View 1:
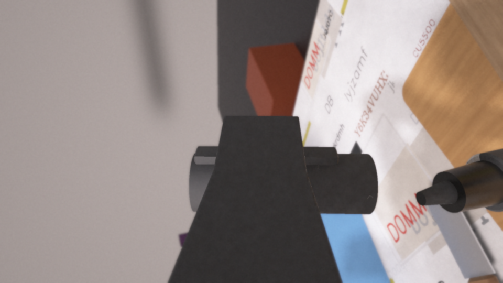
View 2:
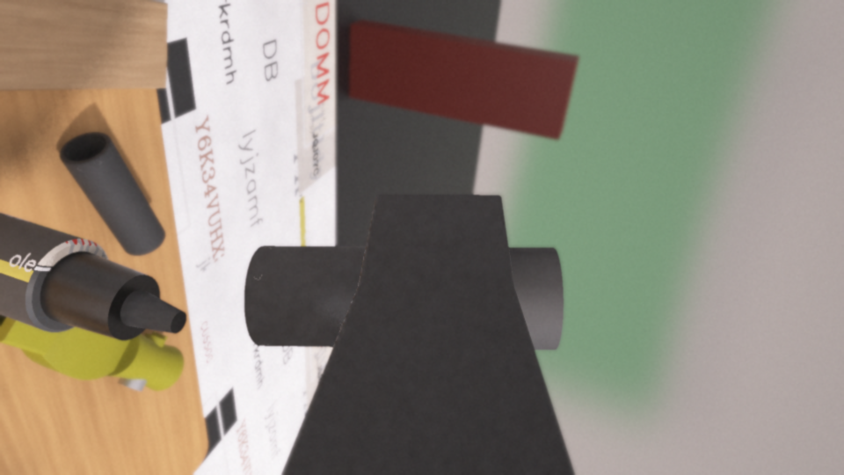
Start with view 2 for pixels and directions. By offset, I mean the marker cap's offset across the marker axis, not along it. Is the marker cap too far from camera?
Yes

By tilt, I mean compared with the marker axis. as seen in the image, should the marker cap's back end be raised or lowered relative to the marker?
it should be lowered.

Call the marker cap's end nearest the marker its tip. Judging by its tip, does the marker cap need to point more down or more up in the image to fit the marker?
up

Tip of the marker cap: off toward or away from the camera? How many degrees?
Toward, 8°

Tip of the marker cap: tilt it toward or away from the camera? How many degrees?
Away, 8°

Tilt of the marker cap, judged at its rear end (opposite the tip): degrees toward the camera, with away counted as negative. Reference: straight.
-8°

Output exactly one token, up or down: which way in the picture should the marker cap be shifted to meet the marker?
down

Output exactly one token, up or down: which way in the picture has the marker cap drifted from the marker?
up

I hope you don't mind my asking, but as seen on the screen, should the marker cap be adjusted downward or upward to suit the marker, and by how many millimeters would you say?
Downward, 8 mm
